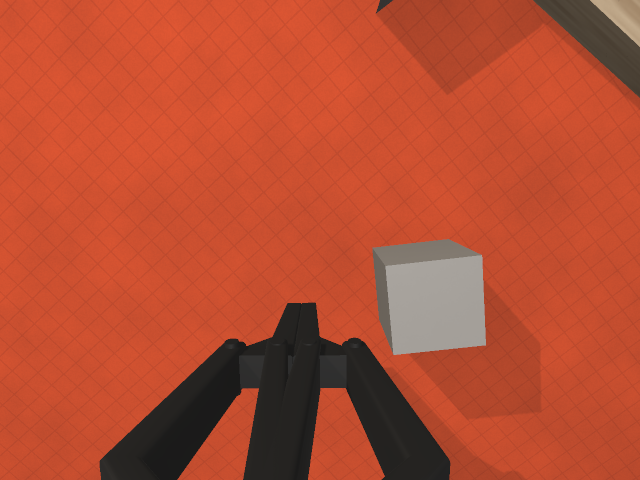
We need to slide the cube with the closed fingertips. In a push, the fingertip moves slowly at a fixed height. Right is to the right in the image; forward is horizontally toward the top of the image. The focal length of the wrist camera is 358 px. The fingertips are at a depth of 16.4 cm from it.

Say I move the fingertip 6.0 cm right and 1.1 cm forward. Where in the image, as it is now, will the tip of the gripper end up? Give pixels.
[434, 291]

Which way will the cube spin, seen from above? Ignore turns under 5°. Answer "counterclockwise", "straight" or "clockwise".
clockwise
